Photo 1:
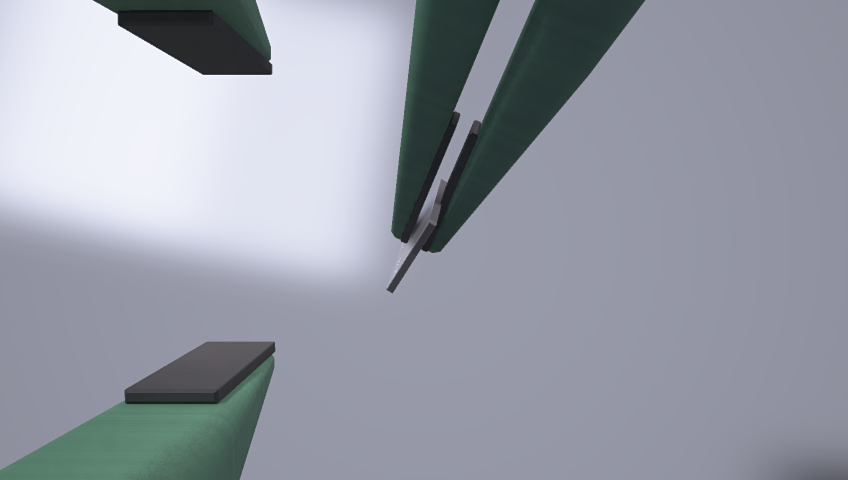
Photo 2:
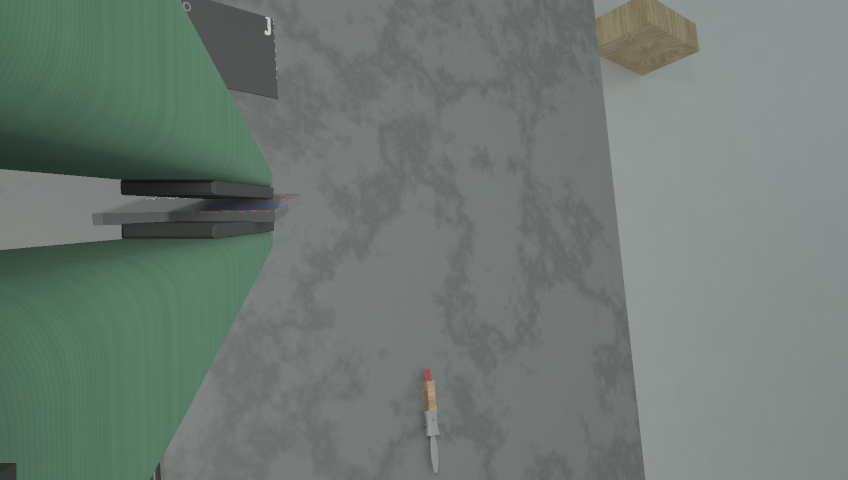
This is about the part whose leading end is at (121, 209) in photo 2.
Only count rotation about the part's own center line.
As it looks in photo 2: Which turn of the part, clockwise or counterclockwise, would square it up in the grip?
clockwise

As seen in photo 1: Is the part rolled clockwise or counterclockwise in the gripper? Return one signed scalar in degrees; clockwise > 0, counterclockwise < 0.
8

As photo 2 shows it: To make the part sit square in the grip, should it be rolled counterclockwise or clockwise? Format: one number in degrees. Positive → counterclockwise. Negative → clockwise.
-8
